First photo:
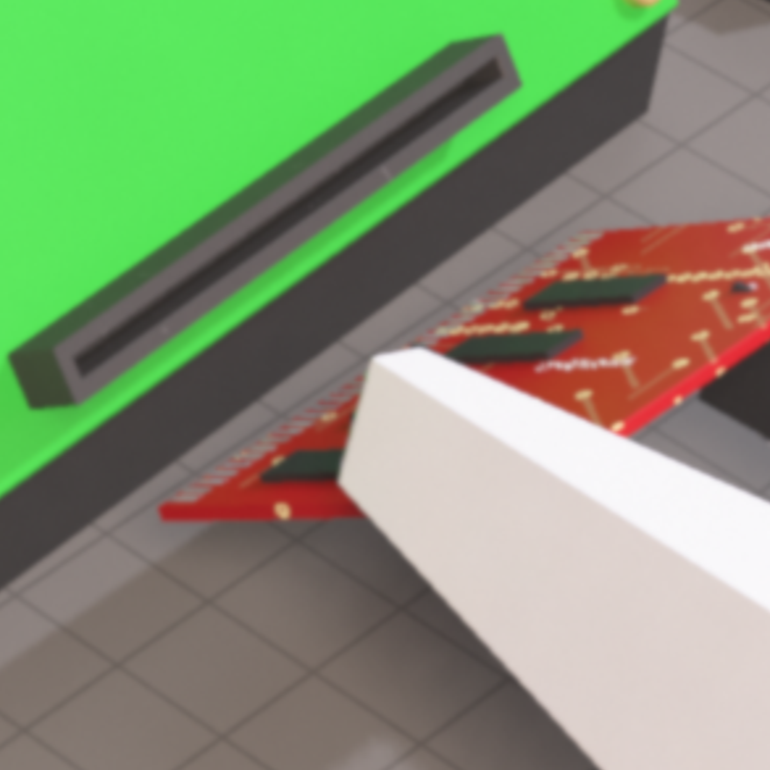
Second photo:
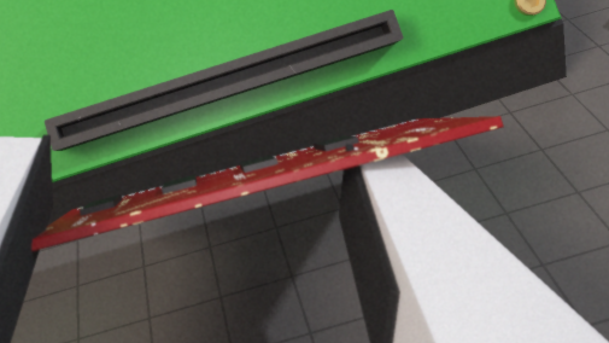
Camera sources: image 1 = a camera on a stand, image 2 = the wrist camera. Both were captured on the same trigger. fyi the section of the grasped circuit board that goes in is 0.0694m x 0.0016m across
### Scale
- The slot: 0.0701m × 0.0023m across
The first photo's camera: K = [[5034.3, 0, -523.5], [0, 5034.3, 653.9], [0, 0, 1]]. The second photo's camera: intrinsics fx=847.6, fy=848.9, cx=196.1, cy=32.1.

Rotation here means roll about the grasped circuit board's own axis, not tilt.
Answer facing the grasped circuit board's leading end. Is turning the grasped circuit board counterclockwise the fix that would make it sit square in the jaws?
Yes
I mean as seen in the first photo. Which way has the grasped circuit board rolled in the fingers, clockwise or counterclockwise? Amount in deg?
Counterclockwise, 16.3°
